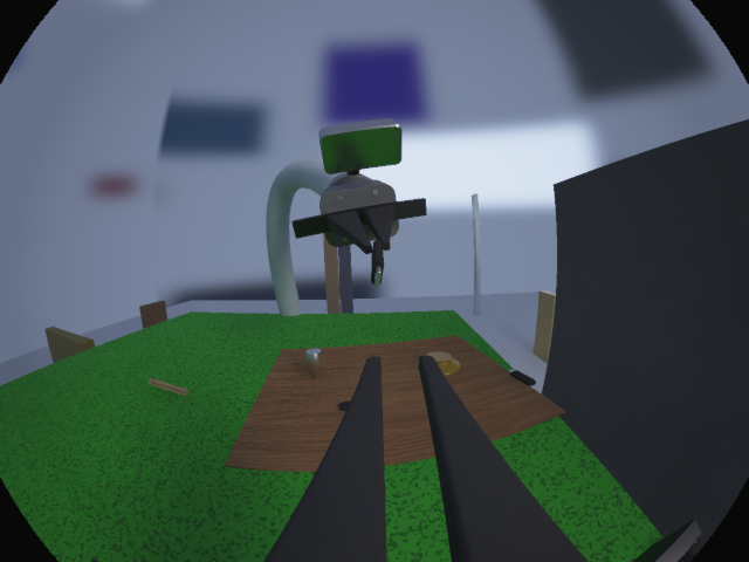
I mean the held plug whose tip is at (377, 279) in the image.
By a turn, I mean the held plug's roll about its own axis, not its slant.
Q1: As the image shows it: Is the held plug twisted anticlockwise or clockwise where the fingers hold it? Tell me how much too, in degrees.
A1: clockwise, 15.5°

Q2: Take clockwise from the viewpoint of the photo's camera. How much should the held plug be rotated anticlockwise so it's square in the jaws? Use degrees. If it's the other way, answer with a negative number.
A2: 15.5
